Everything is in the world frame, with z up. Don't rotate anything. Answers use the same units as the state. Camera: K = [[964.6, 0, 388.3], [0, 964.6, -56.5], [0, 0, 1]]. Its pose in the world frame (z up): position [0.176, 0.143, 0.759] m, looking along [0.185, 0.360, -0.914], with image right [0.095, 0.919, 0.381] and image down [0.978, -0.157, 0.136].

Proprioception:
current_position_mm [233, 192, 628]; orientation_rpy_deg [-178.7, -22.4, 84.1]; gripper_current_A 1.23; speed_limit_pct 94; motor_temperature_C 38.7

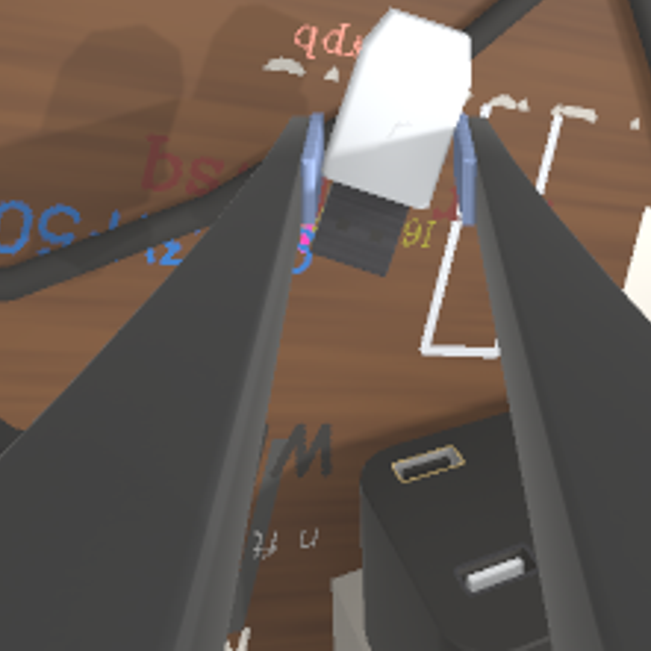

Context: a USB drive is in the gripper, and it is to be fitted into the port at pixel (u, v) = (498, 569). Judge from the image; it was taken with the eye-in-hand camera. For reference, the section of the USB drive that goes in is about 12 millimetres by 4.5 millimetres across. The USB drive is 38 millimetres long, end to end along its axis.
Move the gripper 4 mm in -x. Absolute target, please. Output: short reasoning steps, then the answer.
Now at [233, 192, 628]
Move by [-4, 0, 0]
x: 233 - 4 = 229
y: 192 + 0 = 192
z: 628 + 0 = 628
=> [229, 192, 628]
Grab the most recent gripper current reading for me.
1.23 A
